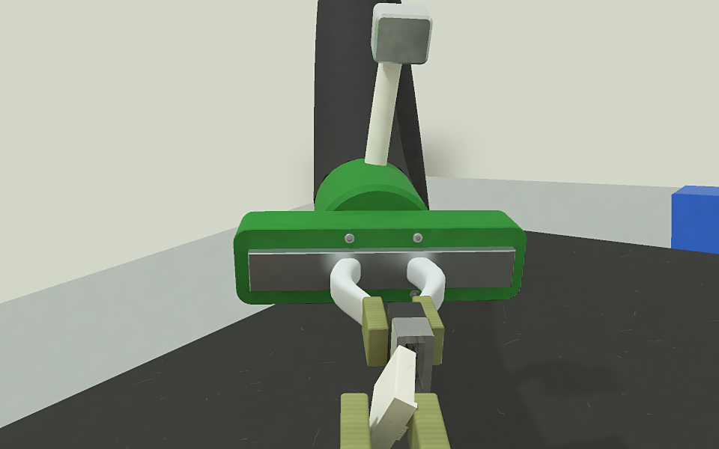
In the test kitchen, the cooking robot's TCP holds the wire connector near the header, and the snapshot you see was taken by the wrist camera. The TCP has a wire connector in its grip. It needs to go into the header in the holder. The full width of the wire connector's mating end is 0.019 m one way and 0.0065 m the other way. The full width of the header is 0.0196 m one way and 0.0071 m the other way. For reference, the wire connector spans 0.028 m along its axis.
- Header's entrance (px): (413, 367)
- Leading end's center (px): (394, 369)
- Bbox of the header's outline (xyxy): [402, 343, 425, 392]
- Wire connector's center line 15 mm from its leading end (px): (392, 398)
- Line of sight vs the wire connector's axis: 35°
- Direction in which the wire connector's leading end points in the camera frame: [0.12, -0.33, 0.94]
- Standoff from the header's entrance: 0.31 cm
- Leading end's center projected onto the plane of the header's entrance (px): (393, 364)
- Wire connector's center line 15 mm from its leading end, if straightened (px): (401, 398)
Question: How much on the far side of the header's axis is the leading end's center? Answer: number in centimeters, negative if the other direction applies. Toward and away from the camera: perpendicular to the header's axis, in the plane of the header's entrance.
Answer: -0.35
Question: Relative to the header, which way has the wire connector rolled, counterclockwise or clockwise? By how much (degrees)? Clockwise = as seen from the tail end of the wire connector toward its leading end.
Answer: 24° clockwise
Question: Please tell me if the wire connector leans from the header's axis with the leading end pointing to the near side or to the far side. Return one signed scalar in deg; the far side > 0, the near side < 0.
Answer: 3
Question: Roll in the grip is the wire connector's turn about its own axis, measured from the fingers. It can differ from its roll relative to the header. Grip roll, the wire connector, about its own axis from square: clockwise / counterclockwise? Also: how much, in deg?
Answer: 24° clockwise
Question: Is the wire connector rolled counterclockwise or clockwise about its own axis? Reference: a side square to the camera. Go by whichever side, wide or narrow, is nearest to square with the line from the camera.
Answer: Clockwise
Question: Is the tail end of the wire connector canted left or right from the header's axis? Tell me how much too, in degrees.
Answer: 11° left
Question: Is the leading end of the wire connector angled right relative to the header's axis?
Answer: Yes
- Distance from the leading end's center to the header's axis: 0.73 cm
